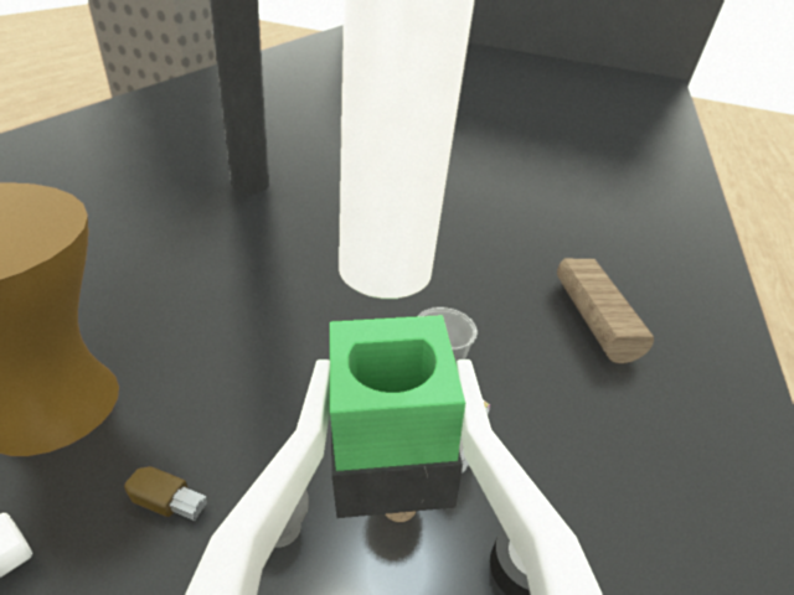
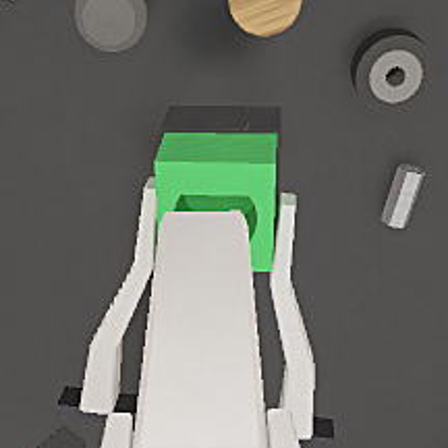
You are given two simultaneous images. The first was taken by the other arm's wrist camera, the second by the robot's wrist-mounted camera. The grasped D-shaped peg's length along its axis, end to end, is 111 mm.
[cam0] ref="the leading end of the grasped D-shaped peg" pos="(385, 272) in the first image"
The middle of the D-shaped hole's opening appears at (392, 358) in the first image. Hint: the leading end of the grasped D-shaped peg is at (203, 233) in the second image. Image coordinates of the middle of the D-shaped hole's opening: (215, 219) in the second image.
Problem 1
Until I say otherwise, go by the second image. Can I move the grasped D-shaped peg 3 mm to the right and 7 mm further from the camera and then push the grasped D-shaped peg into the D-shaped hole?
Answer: Not yet. Swing the grasped D-shaped peg's tail end 4° to the left, pivoting on its tip. Then make that move, and guide it straight in.
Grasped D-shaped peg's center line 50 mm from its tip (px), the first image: (400, 94)
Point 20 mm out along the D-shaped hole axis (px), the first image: (392, 309)
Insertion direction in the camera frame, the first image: [-0.01, 0.78, 0.63]
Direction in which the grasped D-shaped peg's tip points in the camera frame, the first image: [-0.08, 0.79, 0.61]
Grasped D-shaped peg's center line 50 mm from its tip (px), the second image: (202, 319)
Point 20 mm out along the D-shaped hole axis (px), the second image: (210, 245)
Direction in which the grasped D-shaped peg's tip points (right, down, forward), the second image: [0.00, -0.51, 0.86]
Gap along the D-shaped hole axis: 27 mm
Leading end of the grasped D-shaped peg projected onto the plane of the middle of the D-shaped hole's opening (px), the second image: (210, 197)
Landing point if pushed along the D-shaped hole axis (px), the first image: (385, 341)

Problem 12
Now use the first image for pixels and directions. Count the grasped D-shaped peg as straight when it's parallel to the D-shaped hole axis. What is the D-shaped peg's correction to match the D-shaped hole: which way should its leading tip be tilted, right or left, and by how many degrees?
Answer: Right, 4 degrees

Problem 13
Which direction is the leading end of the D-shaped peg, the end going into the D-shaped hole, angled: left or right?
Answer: left

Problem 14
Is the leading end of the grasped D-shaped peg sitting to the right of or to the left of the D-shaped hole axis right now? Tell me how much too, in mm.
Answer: Left, 2 mm

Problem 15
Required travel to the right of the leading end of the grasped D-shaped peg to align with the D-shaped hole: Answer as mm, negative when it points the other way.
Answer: 2

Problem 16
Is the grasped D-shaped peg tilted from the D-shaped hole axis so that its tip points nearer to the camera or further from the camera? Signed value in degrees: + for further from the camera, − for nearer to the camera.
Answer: -1
